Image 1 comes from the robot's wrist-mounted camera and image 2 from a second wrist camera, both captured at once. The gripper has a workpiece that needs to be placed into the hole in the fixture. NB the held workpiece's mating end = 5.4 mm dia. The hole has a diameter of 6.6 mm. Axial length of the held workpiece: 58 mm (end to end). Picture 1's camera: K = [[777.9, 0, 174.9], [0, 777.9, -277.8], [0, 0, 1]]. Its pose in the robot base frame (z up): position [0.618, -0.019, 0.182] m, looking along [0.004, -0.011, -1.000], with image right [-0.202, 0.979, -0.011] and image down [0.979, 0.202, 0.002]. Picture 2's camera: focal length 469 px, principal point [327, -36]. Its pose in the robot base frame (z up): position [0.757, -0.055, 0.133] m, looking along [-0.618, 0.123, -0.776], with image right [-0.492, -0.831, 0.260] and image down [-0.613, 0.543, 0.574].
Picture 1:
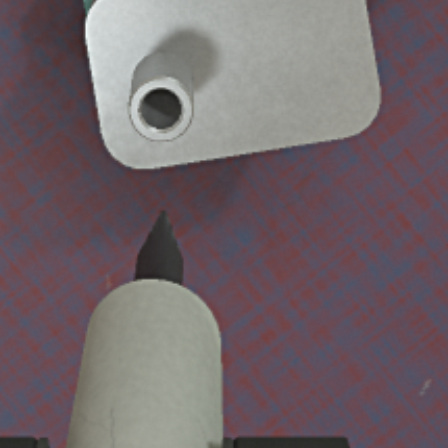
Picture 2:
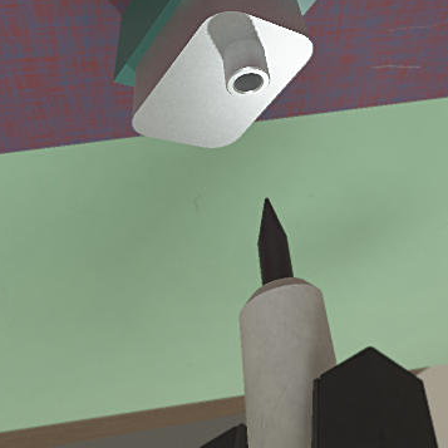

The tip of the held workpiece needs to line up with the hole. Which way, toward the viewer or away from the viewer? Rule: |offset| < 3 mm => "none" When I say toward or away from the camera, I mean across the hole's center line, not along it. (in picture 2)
none
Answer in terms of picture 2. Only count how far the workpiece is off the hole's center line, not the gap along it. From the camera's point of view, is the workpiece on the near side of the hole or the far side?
The far side.
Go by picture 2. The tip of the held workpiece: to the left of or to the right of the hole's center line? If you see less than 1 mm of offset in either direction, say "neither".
neither
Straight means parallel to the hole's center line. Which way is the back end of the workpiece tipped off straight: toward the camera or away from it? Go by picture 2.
The back end is tipped toward the camera.
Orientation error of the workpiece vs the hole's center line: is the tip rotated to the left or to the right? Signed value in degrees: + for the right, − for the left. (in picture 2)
1
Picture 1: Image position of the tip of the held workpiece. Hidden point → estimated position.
[163, 213]
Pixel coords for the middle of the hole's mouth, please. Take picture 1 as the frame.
[161, 110]
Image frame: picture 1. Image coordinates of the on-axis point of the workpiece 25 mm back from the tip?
[148, 401]
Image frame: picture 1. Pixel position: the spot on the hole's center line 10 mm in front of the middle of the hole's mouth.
[158, 144]
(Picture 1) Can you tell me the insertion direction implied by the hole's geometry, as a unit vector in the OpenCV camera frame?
[0.01, 0.00, 1.00]
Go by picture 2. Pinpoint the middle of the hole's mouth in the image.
[248, 83]
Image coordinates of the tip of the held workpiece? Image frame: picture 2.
[266, 198]
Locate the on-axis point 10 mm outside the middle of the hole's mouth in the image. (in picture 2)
[254, 118]
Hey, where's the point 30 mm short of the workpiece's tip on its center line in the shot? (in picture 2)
[294, 396]
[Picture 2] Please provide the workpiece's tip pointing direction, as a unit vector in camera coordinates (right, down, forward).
[-0.24, -0.52, 0.82]
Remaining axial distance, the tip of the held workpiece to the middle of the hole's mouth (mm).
27.6 mm
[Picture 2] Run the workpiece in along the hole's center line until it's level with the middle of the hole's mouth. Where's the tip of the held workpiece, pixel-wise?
[248, 88]
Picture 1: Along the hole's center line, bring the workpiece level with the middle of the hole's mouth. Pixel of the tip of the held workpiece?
[168, 104]
